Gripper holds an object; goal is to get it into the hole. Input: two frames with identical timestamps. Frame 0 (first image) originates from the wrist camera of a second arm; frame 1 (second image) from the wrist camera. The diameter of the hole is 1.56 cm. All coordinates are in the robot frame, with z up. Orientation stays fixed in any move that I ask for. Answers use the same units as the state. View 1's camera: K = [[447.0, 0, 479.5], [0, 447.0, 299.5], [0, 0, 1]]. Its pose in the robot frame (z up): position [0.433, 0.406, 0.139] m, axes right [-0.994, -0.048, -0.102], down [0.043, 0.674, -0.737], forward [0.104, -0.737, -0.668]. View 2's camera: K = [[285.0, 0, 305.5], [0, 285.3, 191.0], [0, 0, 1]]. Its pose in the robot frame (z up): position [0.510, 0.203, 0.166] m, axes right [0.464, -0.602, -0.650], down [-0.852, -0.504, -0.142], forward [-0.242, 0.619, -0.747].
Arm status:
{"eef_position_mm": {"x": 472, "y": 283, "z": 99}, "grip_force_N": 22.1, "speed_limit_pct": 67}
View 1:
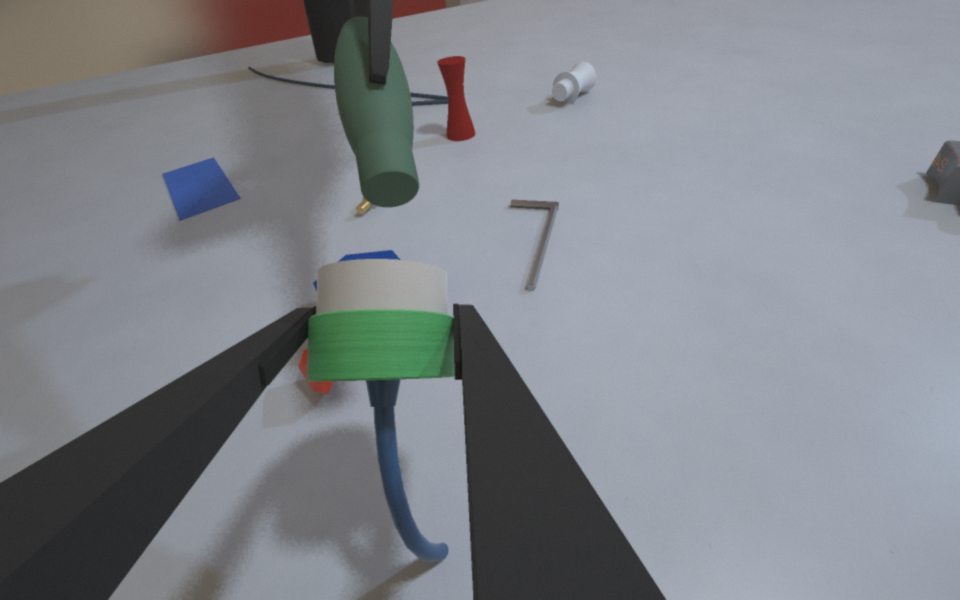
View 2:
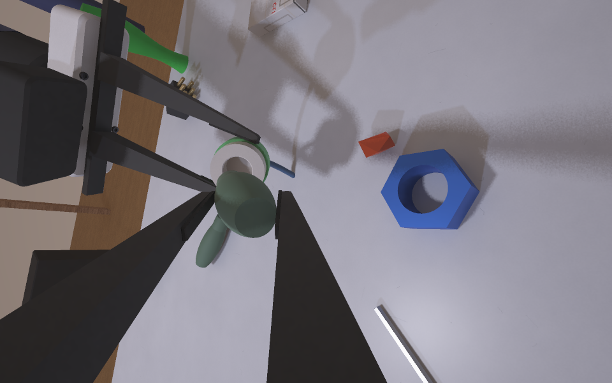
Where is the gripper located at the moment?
{"x": 472, "y": 283, "z": 99}
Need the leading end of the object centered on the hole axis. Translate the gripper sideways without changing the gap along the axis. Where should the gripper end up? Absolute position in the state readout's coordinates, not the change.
{"x": 473, "y": 284, "z": 100}
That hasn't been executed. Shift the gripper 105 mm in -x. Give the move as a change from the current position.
{"x": -105, "y": 0, "z": 0}
